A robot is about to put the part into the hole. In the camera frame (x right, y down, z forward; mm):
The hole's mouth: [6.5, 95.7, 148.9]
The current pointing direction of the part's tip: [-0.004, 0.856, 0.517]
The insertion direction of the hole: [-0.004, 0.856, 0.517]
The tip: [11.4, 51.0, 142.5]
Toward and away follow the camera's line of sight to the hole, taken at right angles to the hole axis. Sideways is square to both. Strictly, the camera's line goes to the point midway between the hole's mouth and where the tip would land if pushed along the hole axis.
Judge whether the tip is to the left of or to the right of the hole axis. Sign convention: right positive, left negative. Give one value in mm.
2.7
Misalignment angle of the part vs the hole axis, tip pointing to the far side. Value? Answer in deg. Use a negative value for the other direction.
0.0
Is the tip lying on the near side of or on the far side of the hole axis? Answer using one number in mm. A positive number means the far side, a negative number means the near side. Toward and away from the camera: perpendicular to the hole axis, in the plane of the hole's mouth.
18.1
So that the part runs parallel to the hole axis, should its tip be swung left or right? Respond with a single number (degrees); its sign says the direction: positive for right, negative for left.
0.0
